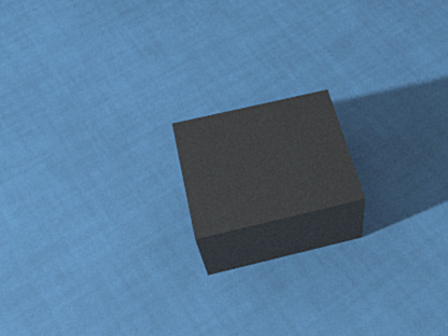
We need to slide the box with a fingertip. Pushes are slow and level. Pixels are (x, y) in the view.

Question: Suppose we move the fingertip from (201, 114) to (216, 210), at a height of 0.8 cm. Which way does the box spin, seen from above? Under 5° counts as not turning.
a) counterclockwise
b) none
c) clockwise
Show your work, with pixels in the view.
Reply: In the view, it goes mostly down.
The center of mass is at (268, 181). Projected to the push's height, it's at (270, 195).
The push's line passes left of the center of mass.
Pushing down, left of the center of mass, turns it counterclockwise.
Answer: a
